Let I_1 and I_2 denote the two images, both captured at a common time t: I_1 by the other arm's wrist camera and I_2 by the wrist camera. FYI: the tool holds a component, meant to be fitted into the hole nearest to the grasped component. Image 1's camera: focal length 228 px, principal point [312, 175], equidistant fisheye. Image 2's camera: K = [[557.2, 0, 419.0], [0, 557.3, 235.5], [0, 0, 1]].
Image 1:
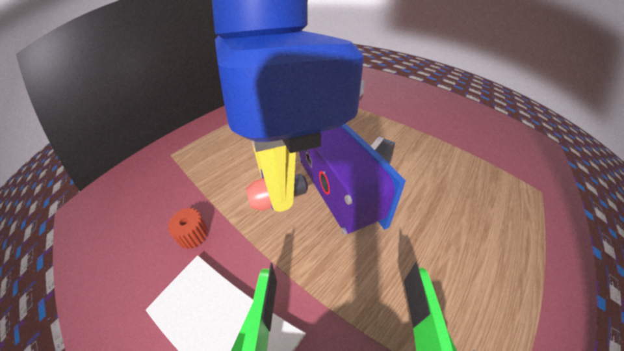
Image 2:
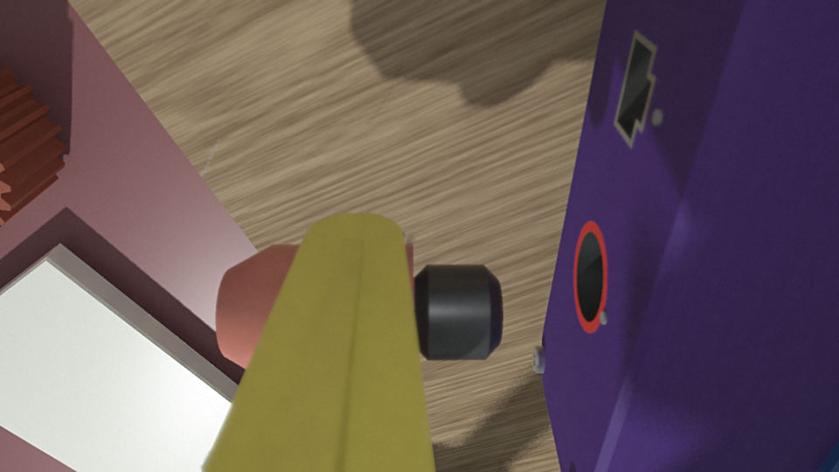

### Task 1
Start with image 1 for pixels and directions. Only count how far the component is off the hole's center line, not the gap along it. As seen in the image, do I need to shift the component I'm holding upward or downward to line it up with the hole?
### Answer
downward
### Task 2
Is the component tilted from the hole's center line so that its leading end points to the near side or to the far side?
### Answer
far side
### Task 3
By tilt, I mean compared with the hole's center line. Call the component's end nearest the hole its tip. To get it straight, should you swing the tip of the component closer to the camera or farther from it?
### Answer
closer
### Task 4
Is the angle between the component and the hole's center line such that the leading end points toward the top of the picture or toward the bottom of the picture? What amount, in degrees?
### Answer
1 degree down
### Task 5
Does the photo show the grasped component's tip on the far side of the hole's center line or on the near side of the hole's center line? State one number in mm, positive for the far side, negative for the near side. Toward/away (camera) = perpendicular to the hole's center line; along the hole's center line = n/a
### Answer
-7
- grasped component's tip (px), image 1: [305, 182]
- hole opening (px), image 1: [324, 182]
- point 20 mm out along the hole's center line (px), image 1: [300, 190]
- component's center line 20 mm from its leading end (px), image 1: [279, 189]
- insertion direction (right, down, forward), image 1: [0.92, -0.27, 0.27]
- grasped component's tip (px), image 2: [497, 311]
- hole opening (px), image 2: [589, 276]
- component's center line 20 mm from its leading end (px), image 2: [376, 312]
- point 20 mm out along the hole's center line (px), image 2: [474, 273]
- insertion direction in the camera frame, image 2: [1.00, 0.03, -0.01]
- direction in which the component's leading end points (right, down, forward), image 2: [1.00, 0.00, 0.02]
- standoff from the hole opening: 17 mm
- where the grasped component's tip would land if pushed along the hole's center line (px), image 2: [597, 314]
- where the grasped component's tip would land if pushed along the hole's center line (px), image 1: [325, 176]
